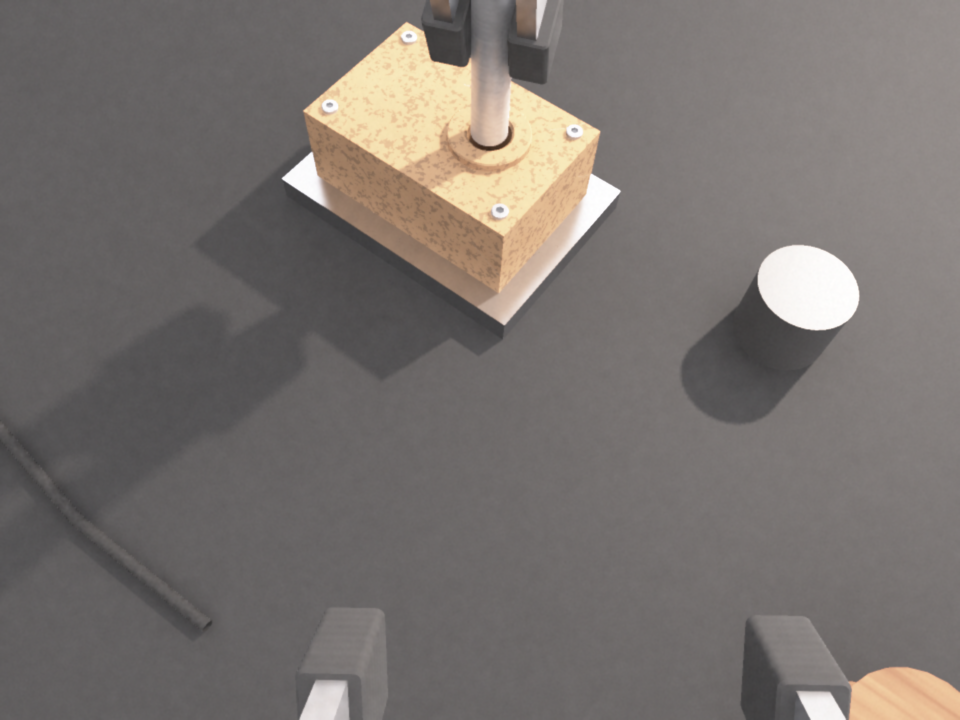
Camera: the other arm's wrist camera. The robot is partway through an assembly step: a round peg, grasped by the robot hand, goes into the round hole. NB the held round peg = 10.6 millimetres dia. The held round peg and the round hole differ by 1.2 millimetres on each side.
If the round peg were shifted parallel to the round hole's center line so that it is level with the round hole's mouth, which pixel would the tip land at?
(489, 134)
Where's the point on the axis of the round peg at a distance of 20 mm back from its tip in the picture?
(490, 83)
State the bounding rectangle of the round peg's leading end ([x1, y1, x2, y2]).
[474, 121, 504, 145]
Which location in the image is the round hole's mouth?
(489, 131)
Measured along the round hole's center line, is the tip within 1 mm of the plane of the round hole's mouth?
yes
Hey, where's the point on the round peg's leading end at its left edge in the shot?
(474, 132)
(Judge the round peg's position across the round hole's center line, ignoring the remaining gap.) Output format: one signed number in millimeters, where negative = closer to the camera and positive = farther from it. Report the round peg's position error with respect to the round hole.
-1.0
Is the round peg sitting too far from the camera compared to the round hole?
No
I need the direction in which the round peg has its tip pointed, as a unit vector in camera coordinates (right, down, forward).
[-0.01, 0.41, 0.91]
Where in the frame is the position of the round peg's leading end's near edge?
(488, 145)
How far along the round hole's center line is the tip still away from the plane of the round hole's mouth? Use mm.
0.4 mm
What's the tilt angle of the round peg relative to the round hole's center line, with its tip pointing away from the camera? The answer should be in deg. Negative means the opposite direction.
3
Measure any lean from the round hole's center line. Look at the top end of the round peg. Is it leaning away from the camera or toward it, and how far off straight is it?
Toward the camera, 3 degrees
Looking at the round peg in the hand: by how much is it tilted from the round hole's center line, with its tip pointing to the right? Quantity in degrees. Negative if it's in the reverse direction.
1
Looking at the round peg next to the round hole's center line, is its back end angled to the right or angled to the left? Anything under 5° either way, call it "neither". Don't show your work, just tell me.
neither
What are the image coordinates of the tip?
(489, 133)
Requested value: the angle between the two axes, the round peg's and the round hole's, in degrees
4°
